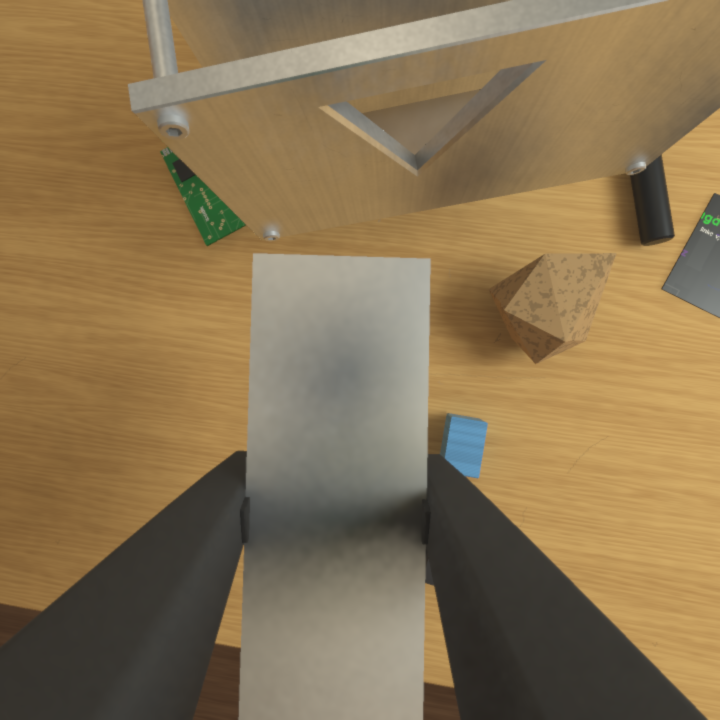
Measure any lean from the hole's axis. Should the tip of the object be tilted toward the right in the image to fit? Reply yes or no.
no
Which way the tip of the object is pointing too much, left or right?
It points too much to the right.
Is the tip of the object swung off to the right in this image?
Yes.
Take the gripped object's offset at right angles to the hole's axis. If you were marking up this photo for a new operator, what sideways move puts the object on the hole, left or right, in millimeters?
Right, 25 mm
